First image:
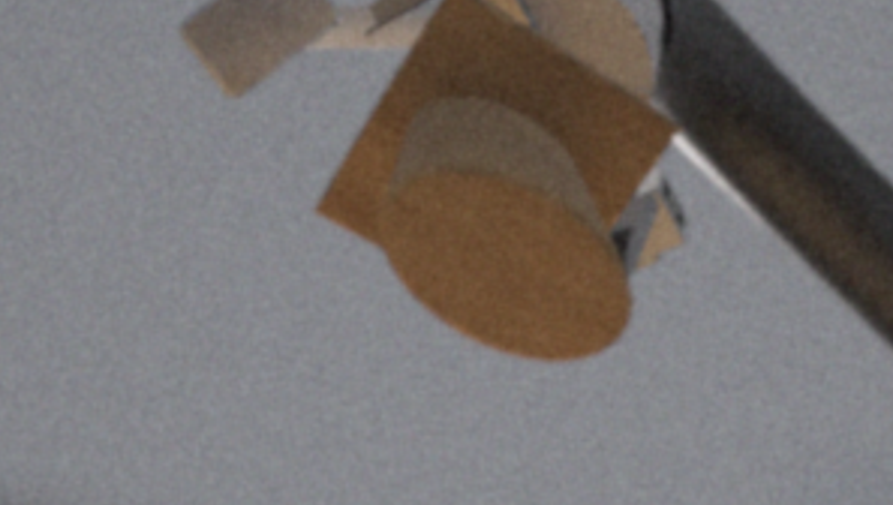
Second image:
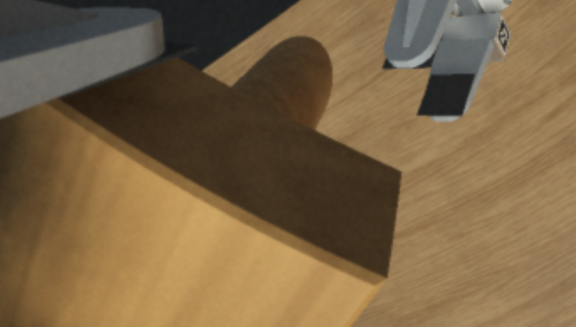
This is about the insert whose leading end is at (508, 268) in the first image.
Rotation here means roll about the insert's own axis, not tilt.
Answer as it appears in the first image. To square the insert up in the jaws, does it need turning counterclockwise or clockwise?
clockwise
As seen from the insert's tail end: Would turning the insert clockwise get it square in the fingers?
no
